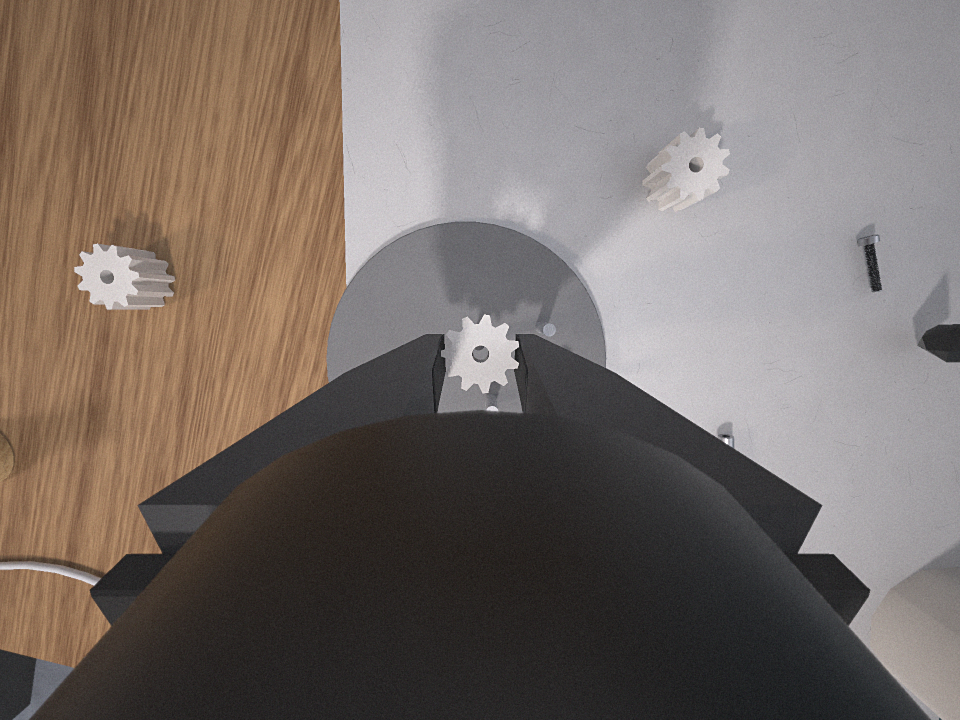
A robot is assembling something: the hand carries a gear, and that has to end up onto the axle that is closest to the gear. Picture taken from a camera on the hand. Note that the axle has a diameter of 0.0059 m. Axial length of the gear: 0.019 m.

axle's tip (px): (478, 344)
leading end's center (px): (480, 352)
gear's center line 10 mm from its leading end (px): (480, 353)
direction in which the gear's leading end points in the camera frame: [0.00, -0.06, 1.00]
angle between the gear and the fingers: 20 degrees
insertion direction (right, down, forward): [0.00, -0.15, 0.99]
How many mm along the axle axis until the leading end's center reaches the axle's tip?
Unclear when looking along the axis: roughly 2 to 19 mm. A side view would settle it.
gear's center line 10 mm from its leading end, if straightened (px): (480, 355)
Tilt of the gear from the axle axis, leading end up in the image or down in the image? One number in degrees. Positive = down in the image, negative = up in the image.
5
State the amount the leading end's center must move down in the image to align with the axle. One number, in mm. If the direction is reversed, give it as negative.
-3
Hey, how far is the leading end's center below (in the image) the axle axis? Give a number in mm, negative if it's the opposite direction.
3
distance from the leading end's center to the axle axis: 3 mm
